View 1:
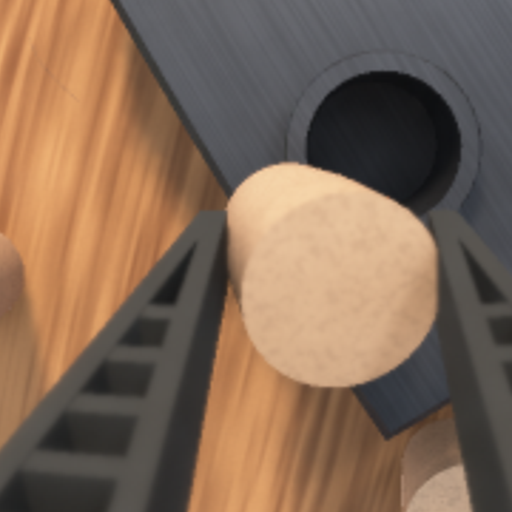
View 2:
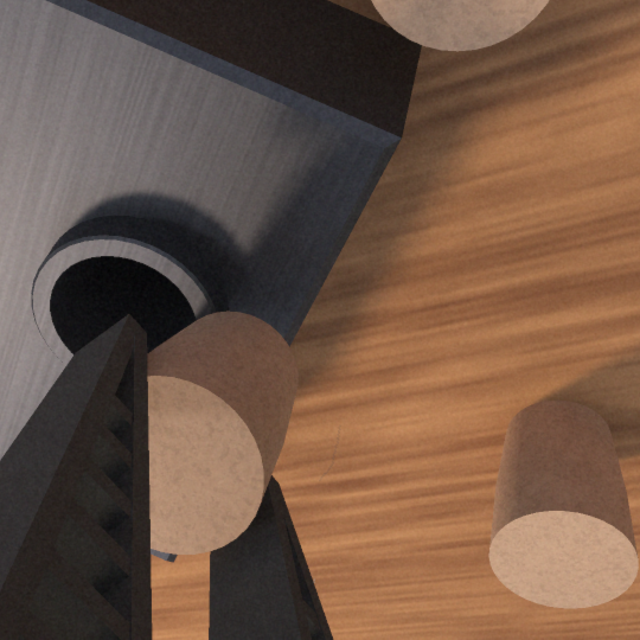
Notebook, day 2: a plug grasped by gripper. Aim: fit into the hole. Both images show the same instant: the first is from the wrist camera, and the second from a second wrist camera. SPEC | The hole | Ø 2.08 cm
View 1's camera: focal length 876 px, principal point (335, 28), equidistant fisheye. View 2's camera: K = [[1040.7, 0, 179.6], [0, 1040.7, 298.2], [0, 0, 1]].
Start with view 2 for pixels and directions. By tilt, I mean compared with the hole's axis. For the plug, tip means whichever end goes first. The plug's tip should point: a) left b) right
a

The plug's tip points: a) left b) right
b

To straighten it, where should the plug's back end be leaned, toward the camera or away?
It should be leaned away from the camera.

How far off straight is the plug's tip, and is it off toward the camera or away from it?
15°, away from the camera

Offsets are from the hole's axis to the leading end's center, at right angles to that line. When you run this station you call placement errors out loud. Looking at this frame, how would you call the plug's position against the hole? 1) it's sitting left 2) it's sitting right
2

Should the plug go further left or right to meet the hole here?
left
